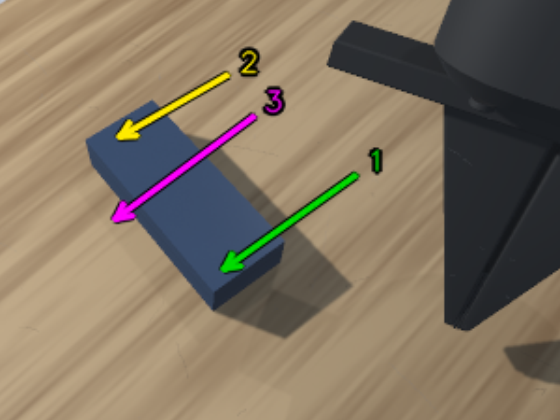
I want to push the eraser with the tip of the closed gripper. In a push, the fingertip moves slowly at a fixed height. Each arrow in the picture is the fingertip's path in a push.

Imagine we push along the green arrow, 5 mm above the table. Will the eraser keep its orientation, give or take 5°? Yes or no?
No
